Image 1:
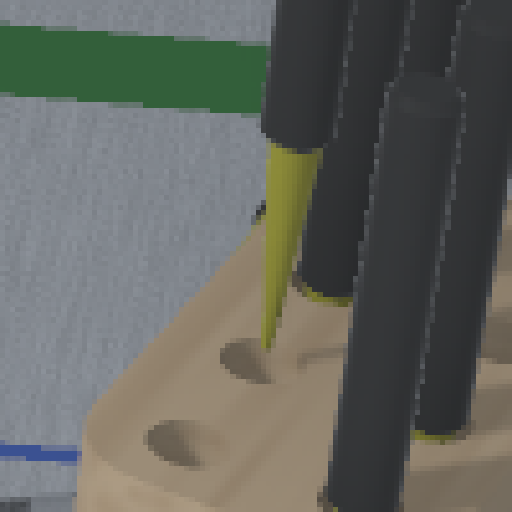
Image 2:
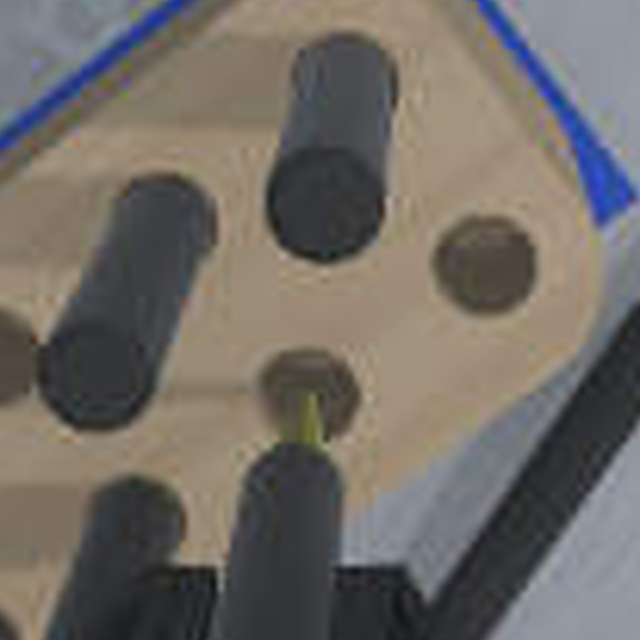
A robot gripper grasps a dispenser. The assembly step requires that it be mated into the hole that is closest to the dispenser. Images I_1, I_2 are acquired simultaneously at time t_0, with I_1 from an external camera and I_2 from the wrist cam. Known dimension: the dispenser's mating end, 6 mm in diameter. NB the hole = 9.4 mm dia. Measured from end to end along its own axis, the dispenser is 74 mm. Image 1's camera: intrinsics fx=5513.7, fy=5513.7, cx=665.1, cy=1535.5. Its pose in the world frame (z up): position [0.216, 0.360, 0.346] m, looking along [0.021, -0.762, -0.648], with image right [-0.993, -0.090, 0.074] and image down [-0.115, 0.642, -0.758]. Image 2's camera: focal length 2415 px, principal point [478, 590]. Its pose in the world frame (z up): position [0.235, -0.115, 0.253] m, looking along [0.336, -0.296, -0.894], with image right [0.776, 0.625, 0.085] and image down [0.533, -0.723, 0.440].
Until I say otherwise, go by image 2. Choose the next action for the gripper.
It's lined up and straight, so guide it straight in.
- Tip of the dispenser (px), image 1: [266, 348]
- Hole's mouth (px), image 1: [262, 361]
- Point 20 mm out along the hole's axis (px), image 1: [285, 199]
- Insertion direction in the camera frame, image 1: [-0.17, 0.73, 0.67]
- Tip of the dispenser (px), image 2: [308, 396]
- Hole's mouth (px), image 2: [307, 396]
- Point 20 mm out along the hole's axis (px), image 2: [296, 466]
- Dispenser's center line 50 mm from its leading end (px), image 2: [277, 602]
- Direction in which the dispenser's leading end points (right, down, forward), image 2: [-0.02, -0.36, 0.93]
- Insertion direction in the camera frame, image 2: [-0.02, -0.36, 0.93]
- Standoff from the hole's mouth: 2.2 mm
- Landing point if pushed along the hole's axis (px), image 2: [309, 389]
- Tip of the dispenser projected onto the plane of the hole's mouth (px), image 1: [264, 365]

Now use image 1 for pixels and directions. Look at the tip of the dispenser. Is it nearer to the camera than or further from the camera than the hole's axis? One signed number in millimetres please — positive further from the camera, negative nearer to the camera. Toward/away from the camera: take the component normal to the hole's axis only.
-0.7
